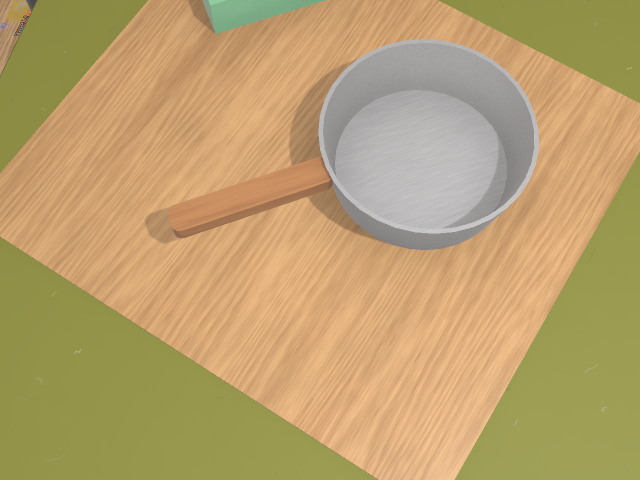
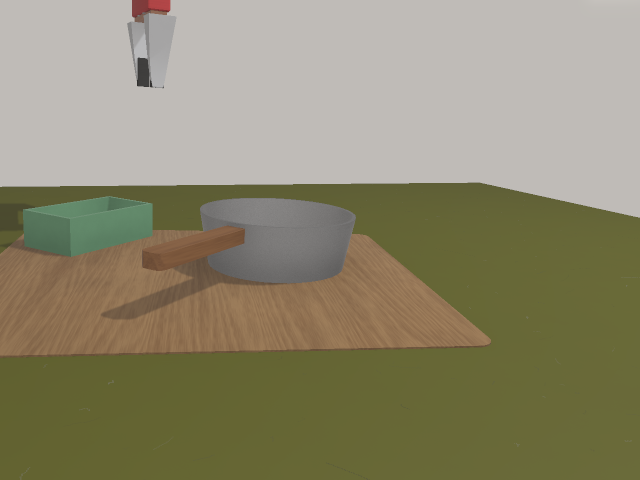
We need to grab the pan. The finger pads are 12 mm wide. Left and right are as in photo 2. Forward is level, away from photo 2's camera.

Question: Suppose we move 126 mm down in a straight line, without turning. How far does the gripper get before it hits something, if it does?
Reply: All the way
